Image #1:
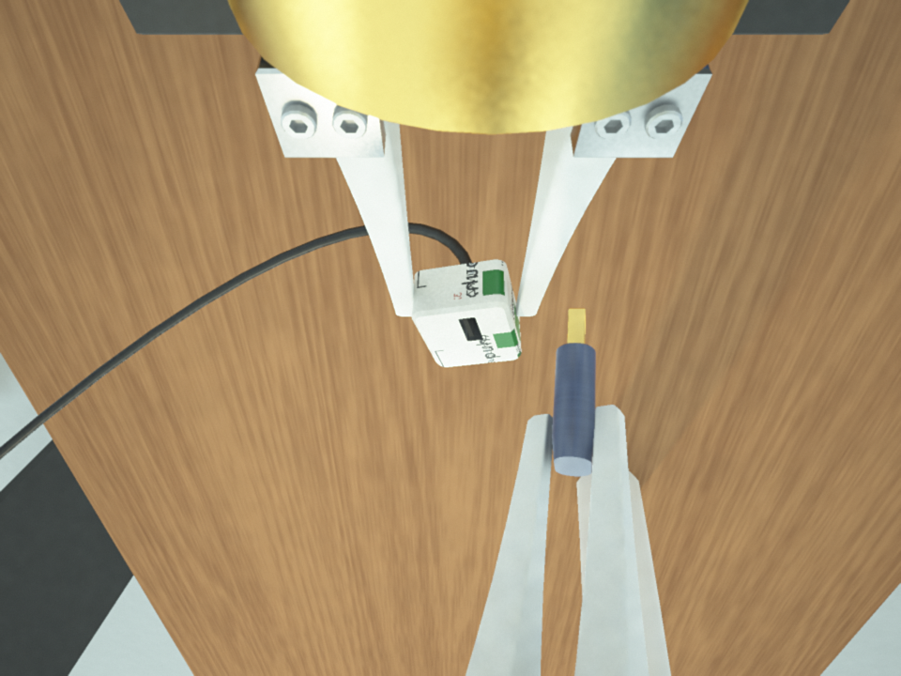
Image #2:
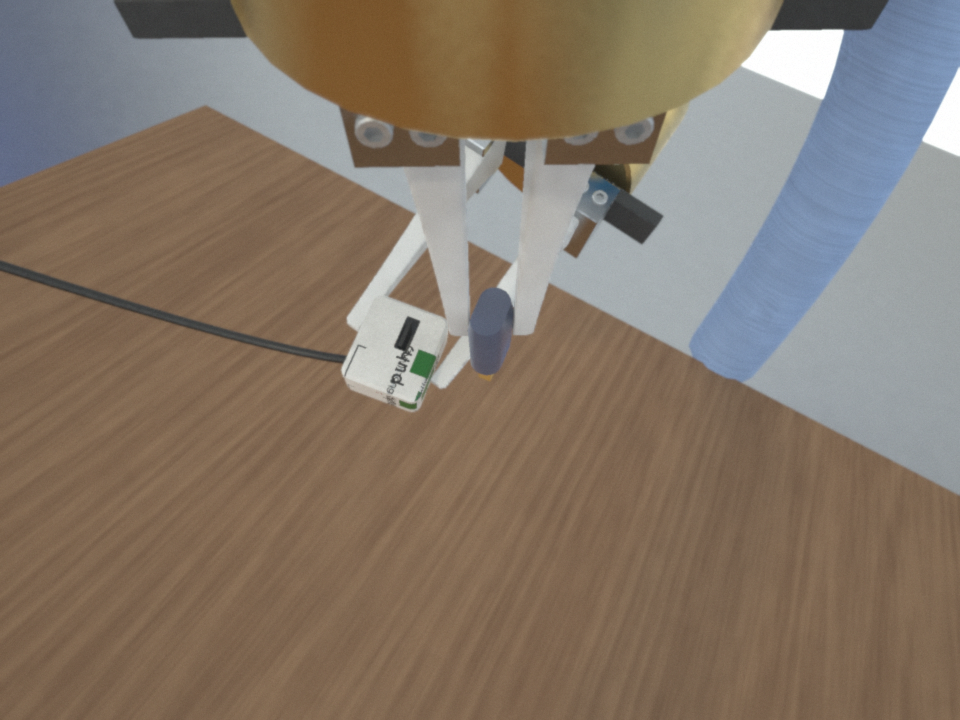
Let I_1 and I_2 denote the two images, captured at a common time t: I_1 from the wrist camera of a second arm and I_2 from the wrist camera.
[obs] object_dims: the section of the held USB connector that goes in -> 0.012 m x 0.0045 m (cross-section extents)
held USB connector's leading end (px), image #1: [577, 319]
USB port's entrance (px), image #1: [471, 329]
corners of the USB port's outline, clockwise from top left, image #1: [457, 319], [475, 316], [483, 339], [467, 341]
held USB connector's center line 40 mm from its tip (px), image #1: [573, 457]
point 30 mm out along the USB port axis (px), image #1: [471, 425]
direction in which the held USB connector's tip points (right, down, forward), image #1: [0.14, -0.86, 0.49]
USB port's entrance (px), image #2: [407, 334]
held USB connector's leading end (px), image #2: [490, 363]
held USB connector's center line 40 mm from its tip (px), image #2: [490, 314]
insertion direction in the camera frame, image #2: [-0.10, 0.31, 0.95]
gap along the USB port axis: 1 mm
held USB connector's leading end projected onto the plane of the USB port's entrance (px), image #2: [490, 364]
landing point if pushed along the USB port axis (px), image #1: [576, 316]

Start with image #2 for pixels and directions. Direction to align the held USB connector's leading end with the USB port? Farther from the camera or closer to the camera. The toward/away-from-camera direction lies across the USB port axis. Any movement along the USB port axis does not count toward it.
farther

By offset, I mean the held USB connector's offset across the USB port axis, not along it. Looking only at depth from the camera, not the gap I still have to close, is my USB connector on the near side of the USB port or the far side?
It's on the near side.

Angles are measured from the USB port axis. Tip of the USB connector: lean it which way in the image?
Left

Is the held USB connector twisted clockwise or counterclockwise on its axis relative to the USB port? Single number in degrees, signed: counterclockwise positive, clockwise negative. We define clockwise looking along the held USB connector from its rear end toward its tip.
-2

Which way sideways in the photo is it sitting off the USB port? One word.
right

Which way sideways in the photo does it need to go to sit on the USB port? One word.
left

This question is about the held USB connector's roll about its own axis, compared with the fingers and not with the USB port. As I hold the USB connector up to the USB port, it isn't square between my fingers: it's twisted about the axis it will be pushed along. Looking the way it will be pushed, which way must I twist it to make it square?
Counterclockwise

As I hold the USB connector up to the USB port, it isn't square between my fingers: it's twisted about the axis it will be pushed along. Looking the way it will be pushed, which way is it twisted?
Clockwise
